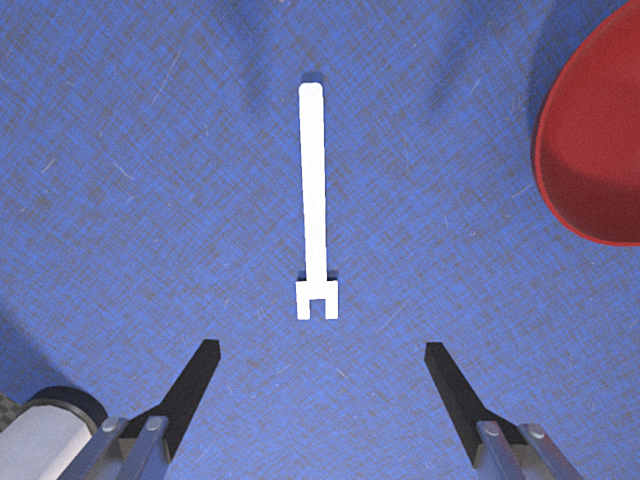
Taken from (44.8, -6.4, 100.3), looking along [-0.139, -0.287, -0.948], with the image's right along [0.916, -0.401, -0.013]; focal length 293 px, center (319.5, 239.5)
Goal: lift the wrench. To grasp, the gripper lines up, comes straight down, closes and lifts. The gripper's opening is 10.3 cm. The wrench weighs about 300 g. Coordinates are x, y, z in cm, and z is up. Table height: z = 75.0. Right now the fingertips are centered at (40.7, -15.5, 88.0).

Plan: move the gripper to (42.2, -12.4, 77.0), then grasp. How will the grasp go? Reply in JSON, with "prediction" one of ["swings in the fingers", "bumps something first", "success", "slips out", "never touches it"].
{"prediction": "never touches it"}

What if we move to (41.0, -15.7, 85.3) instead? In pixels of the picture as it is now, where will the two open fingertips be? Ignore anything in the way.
(241, 319) and (414, 320)

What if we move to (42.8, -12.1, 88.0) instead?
(221, 278) and (445, 280)

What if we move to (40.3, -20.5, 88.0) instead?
(257, 420) and (444, 423)

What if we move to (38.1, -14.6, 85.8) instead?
(185, 325) and (363, 327)

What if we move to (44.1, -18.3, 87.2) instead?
(305, 357) and (496, 360)

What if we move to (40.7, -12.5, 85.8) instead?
(207, 280) and (395, 281)

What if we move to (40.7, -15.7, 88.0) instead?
(221, 351) and (425, 353)
